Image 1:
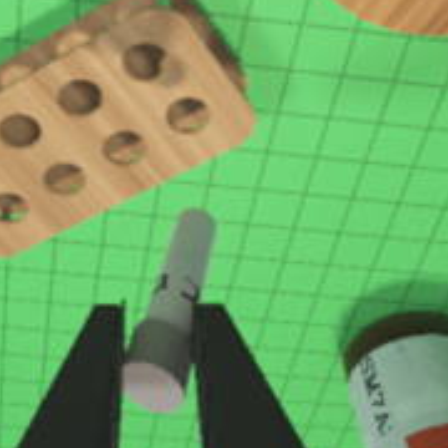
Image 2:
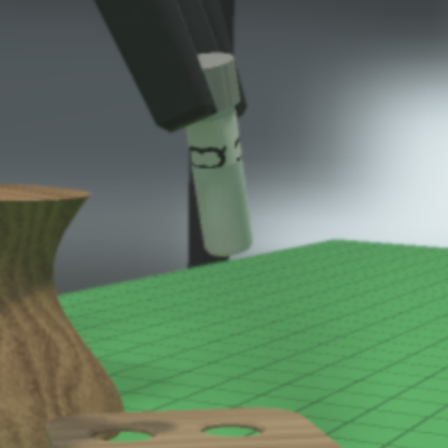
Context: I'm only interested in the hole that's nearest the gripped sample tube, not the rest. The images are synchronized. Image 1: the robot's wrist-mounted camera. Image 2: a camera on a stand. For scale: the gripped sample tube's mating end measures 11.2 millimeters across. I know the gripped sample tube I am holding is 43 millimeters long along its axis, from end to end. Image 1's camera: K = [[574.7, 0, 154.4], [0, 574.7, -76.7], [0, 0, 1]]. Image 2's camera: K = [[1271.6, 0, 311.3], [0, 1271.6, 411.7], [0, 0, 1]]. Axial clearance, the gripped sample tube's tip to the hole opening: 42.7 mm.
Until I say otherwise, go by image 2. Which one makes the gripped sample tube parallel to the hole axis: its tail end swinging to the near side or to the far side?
Far side
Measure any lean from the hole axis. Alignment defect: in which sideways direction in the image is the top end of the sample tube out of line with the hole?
Left
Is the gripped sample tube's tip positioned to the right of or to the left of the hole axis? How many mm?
1.4 mm left
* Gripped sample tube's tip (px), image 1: (197, 222)
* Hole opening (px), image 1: (188, 116)
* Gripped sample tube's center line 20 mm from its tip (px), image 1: (179, 288)
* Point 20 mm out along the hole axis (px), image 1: (192, 161)
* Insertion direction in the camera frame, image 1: [0.00, -0.39, 0.92]
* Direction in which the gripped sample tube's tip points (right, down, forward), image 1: [0.29, -0.31, 0.91]
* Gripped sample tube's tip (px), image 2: (229, 247)
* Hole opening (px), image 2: (232, 428)
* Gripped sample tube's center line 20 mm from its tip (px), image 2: (217, 163)
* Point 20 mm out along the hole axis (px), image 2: (233, 345)
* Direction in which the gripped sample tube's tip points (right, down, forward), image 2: [0.11, 0.87, 0.48]
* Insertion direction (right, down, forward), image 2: [-0.03, 0.97, 0.23]
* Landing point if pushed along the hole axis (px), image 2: (226, 427)
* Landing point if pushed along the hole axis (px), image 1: (188, 113)
